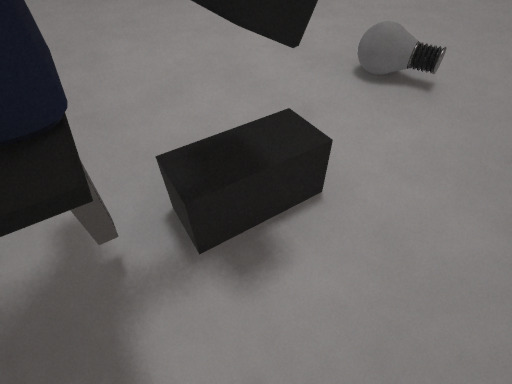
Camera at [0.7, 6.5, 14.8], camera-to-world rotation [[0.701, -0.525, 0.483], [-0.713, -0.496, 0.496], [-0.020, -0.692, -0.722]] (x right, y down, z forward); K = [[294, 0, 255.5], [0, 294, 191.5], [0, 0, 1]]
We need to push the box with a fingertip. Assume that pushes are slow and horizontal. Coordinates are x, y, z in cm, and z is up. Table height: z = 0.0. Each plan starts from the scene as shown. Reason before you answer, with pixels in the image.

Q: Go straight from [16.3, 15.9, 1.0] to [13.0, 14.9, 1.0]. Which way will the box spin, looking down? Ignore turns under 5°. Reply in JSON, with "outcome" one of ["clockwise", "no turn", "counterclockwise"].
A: Center of mass: [247, 175]
Path: [316, 147] to [298, 175]
Looking along the push, its line passes 2.4 cm left of the center of mass.
Pushing on the left turns it clockwise.
Answer: {"outcome": "clockwise"}

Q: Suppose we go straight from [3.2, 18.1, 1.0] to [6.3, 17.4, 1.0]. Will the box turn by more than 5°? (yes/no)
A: Center of mass: [247, 175]
Path: [147, 234] to [198, 211]
Looking along the push, its line passes 0.1 cm left of the center of mass.
That leaves almost no lever to turn it.
Answer: no

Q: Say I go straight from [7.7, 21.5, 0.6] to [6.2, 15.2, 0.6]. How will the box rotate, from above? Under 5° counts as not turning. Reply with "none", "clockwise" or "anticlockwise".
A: Center of mass: [247, 175]
Path: [179, 172] to [220, 236]
Looking along the push, its line passes 3.1 cm right of the center of mass.
Pushing on the right turns it counterclockwise.
Answer: anticlockwise

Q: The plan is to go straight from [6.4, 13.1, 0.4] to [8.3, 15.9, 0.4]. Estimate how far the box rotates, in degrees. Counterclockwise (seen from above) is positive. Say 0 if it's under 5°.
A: Center of mass: [247, 175]
Path: [248, 258] to [238, 212]
Looking along the push, its line passes 0.9 cm left of the center of mass.
Pushing on the left turns it clockwise.
Answer: -12

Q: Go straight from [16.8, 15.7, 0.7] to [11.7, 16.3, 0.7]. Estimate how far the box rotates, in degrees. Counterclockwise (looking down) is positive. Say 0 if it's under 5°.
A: Center of mass: [247, 175]
Path: [321, 149] to [271, 179]
The line of the push goes through the center of mass.
That leaves almost no lever to turn it.
Answer: 0

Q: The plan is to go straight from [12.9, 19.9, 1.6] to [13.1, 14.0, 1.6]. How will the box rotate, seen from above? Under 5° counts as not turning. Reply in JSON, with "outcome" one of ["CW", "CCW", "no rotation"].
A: Center of mass: [247, 175]
Path: [246, 139] to [311, 175]
Looking along the push, its line passes 3.3 cm left of the center of mass.
Pushing on the left turns it clockwise.
Answer: {"outcome": "CW"}
